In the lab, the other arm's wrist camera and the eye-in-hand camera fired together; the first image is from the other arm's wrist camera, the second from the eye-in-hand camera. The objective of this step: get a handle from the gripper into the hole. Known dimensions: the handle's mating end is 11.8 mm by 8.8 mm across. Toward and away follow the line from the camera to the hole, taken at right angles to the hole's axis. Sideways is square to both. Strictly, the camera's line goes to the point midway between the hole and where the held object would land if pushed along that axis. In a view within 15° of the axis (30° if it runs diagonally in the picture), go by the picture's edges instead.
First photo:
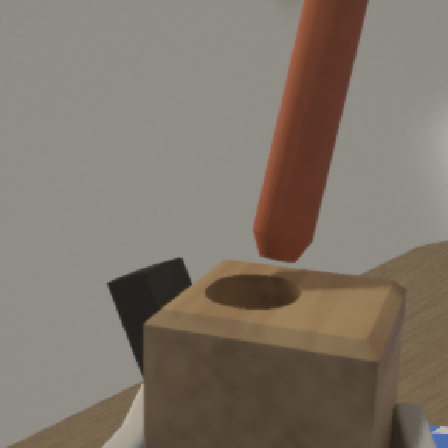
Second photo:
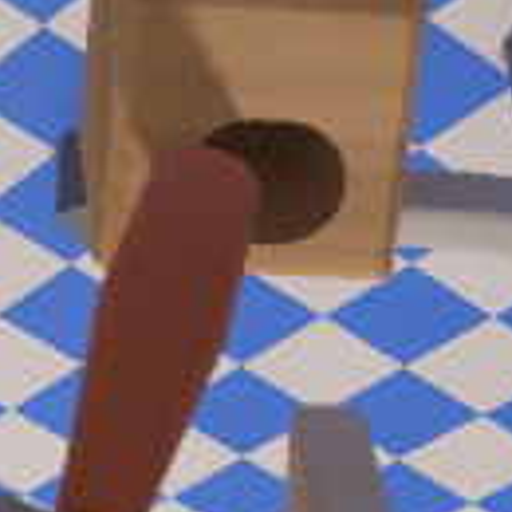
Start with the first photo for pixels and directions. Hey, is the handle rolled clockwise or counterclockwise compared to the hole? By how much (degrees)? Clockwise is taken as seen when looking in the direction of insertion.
Clockwise, 13 degrees
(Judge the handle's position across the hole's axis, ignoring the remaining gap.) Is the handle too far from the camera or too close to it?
Too far from the camera, by 6.3 mm.
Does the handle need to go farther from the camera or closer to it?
Closer to the camera, by 6.3 mm.
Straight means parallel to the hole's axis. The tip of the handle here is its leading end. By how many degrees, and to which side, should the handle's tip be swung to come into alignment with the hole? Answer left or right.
10 degrees, right
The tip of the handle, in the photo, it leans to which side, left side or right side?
left
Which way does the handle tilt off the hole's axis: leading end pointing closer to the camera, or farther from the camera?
Closer
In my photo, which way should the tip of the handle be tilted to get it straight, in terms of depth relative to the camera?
Away from the camera
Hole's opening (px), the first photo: [253, 290]
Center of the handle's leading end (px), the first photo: [277, 259]
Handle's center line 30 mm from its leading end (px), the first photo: [318, 79]
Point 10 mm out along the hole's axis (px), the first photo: [256, 230]
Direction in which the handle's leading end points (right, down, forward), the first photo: [-0.21, 0.97, 0.09]
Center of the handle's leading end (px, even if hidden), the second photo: [207, 177]
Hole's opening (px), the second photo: [265, 182]
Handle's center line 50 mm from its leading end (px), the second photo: [156, 335]
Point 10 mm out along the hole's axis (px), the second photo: [280, 220]
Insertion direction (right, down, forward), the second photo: [0.02, -0.30, 0.95]
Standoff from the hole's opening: 3.7 mm
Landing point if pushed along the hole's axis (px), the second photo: [203, 164]
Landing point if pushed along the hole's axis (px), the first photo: [276, 280]
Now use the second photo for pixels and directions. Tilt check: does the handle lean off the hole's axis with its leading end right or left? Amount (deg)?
Right, 9 degrees
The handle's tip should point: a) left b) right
a
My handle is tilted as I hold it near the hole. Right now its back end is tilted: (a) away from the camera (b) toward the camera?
b
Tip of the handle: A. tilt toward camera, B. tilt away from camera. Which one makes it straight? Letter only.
A
